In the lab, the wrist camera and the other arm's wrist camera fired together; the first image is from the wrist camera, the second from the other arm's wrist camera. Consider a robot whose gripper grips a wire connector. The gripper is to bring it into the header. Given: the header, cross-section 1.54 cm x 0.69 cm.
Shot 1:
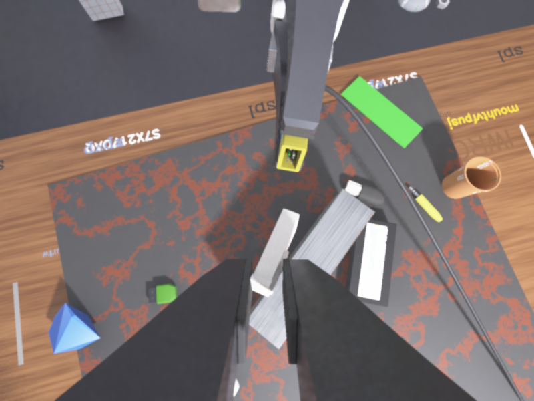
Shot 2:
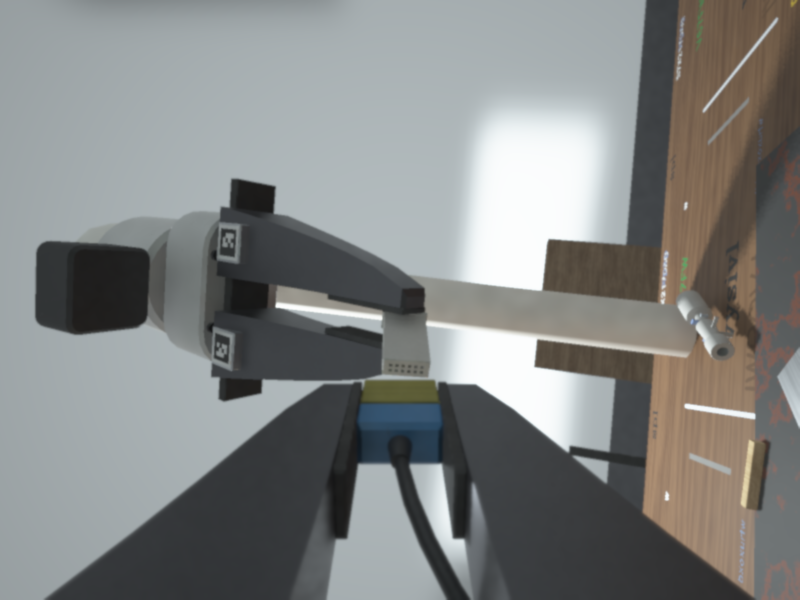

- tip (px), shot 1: (290, 219)
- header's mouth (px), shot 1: (290, 159)
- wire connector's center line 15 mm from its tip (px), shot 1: (275, 252)
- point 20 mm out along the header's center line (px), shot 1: (285, 200)
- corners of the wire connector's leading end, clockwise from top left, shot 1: (283, 207), (299, 214), (295, 229), (281, 223)
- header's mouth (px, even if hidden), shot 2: (400, 397)
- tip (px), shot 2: (406, 368)
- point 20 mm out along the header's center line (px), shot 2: (400, 368)
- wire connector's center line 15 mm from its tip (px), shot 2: (405, 341)
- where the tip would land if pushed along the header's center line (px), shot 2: (407, 407)
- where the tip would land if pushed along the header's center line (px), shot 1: (296, 162)
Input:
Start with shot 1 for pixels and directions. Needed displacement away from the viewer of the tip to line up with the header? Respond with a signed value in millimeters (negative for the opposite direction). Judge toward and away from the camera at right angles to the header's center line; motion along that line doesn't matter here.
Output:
-2.2
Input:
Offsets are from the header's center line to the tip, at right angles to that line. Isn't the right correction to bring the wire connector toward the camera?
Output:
Yes
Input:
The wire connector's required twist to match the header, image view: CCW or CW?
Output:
CW
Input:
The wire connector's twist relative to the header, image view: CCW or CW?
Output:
CCW
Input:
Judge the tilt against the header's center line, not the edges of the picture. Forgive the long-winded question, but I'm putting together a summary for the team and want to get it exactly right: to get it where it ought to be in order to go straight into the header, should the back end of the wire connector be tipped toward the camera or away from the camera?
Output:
Away
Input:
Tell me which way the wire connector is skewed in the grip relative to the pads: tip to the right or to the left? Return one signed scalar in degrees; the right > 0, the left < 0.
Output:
+23
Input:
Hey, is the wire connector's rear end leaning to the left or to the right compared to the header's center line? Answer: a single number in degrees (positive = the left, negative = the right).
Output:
+16
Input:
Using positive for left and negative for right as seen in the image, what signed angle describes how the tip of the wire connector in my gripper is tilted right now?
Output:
-16°
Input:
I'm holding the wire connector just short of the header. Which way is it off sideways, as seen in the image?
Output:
Right.
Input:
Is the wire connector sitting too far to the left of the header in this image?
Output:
No
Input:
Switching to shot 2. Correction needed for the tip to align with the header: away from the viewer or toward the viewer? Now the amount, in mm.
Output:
2.8 mm toward
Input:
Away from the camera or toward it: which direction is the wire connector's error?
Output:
Away from the camera.
